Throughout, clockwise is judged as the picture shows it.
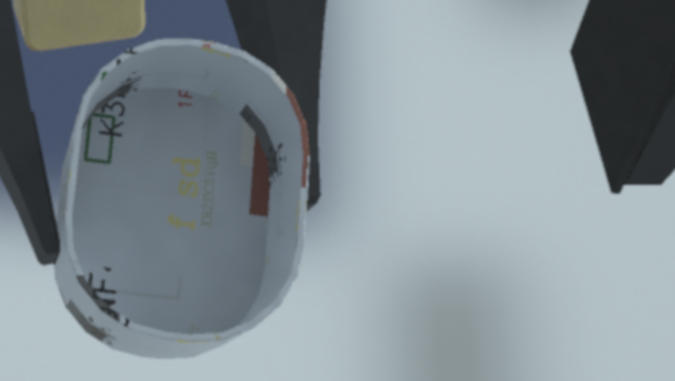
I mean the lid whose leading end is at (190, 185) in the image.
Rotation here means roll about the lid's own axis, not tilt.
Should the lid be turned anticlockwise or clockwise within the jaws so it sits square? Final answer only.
Anticlockwise
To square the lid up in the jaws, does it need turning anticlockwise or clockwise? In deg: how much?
Anticlockwise, 18 degrees
